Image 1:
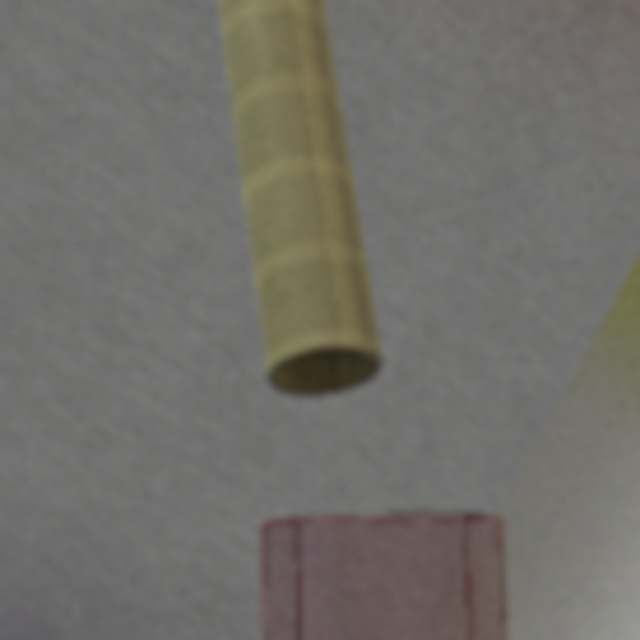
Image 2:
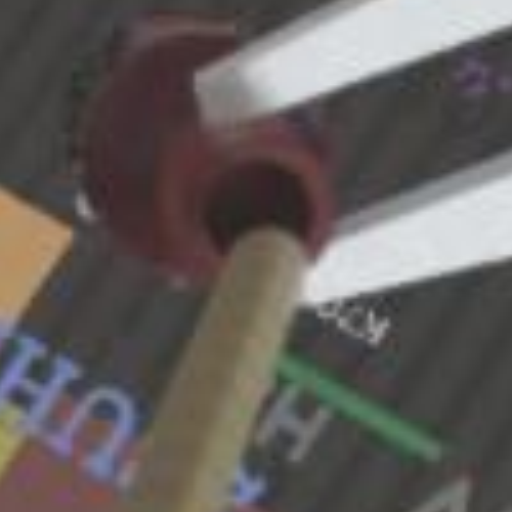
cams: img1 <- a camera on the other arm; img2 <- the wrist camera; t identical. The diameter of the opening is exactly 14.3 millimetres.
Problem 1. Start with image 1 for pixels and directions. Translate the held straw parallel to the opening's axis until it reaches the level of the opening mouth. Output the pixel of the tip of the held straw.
[328, 521]
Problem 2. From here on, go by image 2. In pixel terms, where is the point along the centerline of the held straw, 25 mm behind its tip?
[237, 343]
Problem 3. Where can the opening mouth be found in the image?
[259, 214]
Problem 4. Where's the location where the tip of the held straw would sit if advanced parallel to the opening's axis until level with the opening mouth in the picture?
[255, 251]
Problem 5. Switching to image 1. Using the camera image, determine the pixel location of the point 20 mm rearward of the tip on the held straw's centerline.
[295, 168]
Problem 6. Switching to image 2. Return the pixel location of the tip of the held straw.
[268, 266]
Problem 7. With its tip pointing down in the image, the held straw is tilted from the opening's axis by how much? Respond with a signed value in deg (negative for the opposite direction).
-12
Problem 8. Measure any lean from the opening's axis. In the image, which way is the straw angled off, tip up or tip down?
Tip up
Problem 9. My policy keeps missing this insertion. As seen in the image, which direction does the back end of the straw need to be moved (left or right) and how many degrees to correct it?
Right, 15 degrees
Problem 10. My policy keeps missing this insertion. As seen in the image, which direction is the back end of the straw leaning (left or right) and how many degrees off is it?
Left, 15 degrees
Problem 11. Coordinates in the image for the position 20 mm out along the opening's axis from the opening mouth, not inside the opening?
[280, 236]
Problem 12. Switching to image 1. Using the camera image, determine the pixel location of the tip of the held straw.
[325, 371]
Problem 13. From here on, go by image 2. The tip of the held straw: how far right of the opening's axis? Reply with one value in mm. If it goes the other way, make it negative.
-0.3
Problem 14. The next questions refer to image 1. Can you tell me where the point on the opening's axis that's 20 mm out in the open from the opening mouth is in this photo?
[375, 280]
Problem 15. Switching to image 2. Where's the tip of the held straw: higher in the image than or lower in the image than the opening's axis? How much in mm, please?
4.7 mm lower
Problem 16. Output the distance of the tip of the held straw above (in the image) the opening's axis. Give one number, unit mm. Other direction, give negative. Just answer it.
-4.7
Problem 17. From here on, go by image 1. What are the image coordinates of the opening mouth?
[381, 519]
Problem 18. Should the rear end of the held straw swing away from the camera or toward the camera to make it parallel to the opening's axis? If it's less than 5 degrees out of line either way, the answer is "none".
toward
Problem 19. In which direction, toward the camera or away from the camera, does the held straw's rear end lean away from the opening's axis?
away
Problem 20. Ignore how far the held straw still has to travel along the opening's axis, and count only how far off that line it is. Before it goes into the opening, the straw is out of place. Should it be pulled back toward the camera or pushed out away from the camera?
Pulled back
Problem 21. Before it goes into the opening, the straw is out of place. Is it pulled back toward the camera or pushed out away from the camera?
Pushed out
